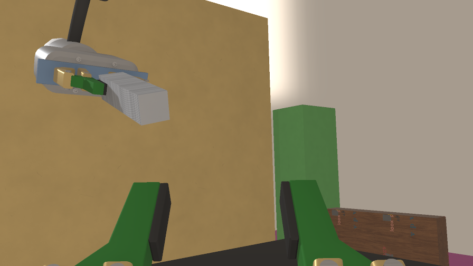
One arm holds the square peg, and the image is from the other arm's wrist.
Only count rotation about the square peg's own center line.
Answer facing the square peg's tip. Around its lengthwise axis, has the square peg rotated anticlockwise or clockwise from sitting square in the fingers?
Anticlockwise
